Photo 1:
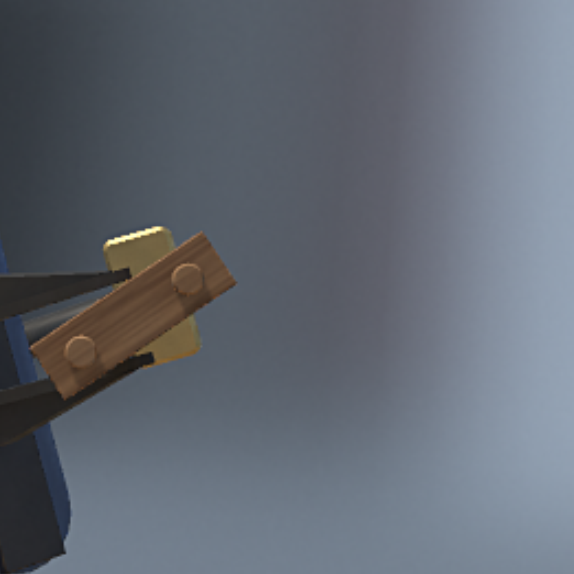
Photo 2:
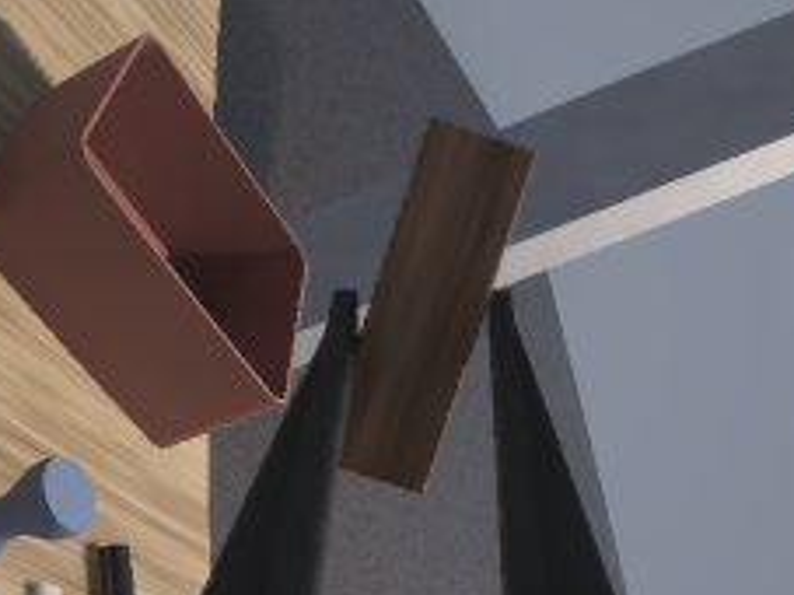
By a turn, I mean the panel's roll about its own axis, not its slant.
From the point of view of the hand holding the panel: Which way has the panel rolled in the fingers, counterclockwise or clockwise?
clockwise

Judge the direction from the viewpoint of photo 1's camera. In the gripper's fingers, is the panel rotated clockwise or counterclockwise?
counterclockwise

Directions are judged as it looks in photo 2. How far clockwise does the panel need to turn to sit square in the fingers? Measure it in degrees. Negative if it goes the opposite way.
-18

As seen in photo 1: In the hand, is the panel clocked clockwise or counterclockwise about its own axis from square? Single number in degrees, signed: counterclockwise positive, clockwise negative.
18

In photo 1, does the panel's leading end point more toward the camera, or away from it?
toward
